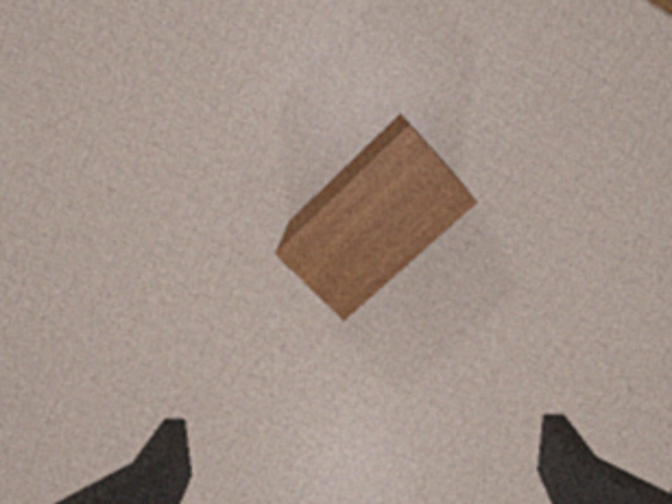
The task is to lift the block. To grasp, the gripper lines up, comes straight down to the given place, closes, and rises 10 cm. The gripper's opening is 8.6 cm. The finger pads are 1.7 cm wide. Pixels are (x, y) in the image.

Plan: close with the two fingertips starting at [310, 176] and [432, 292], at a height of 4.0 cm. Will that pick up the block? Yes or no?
Yes
